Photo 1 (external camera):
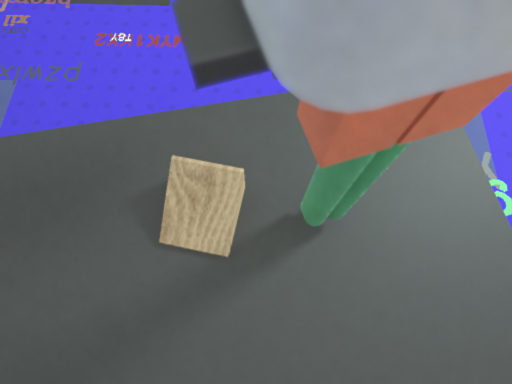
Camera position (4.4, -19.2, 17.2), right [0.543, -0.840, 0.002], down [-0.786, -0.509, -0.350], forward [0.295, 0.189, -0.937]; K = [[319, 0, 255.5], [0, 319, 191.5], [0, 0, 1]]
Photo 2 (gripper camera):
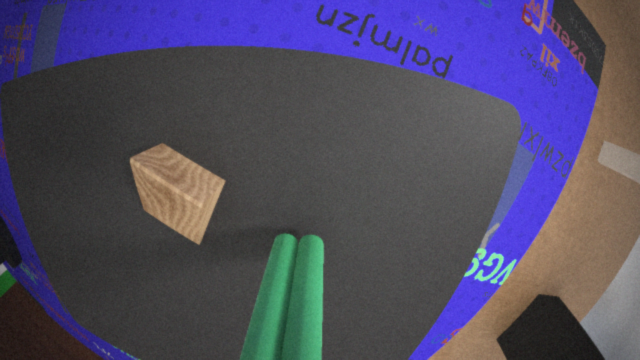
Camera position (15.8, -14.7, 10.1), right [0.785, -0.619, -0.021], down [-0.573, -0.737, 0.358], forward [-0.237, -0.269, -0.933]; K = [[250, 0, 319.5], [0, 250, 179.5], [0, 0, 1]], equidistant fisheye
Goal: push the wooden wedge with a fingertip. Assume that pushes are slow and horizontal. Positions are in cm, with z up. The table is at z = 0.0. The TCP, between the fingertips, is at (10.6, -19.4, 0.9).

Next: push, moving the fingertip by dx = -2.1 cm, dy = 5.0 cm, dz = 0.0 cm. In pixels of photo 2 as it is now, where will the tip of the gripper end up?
(194, 194)

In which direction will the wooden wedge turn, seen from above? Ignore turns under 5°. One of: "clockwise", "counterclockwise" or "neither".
counterclockwise
